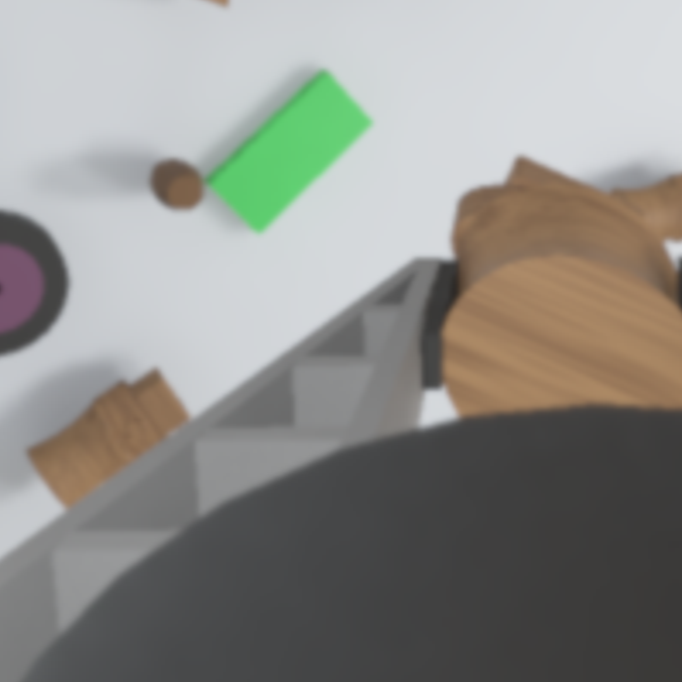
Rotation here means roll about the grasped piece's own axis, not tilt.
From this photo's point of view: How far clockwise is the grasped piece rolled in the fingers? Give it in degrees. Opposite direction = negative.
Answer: 25.7

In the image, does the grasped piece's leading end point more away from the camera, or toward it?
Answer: away

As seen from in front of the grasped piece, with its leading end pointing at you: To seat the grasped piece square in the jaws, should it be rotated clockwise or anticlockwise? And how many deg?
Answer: clockwise, 25.7°
